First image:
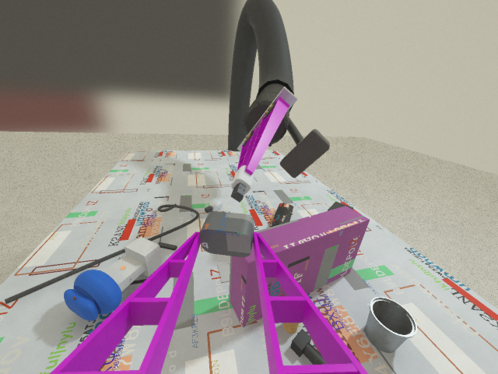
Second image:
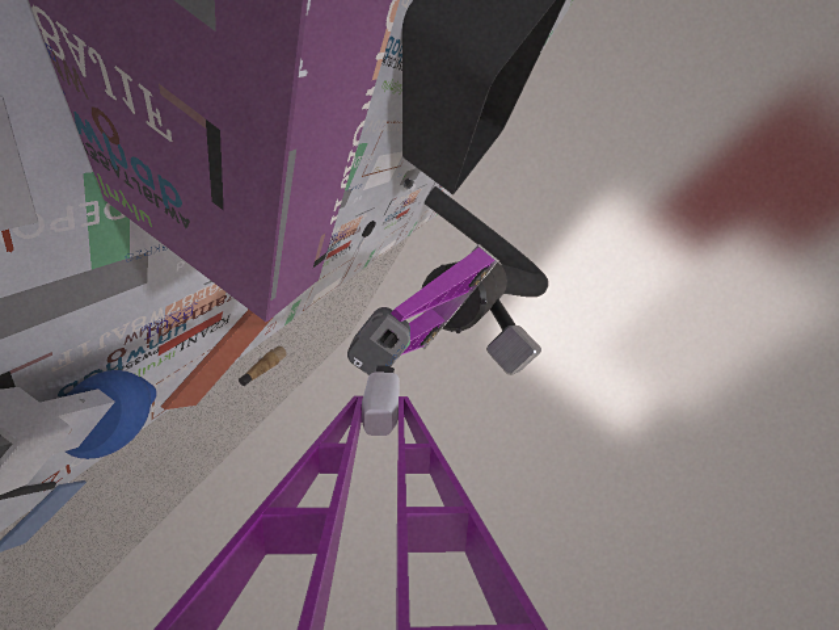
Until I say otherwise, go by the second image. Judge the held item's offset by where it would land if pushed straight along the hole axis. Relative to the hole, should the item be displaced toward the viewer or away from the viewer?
Toward the viewer
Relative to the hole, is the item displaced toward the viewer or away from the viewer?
Away from the viewer
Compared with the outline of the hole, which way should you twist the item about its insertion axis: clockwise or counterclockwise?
Twist it clockwise.
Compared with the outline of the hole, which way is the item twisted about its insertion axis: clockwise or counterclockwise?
It's twisted counterclockwise.
